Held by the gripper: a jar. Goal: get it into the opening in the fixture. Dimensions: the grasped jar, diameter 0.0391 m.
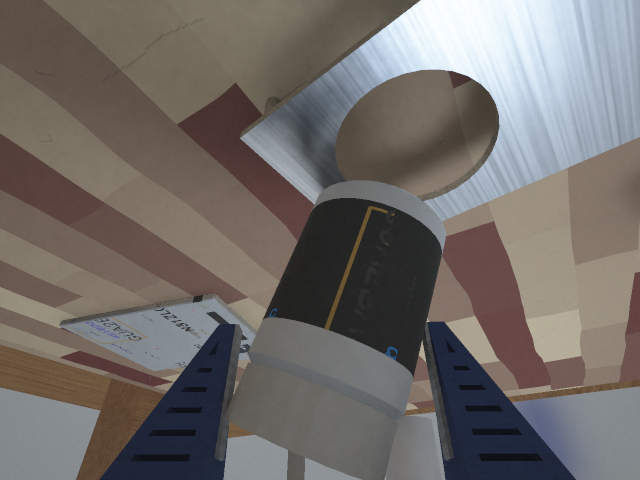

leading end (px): (379, 219)
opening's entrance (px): (414, 148)
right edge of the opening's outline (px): (499, 128)
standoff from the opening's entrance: 12.1 mm
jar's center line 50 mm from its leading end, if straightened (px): (403, 395)
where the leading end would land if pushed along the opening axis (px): (375, 191)
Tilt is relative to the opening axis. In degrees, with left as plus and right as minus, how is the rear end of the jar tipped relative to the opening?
+22°
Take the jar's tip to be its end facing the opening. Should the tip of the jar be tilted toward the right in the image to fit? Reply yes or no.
no
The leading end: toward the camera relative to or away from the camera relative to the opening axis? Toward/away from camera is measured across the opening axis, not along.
away
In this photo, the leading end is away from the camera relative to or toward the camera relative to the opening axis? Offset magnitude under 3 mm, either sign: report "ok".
away
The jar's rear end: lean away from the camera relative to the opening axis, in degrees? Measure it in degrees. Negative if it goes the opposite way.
4
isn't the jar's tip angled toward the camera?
yes
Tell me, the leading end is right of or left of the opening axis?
left
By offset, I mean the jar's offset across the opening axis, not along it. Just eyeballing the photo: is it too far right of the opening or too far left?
It's too far left.
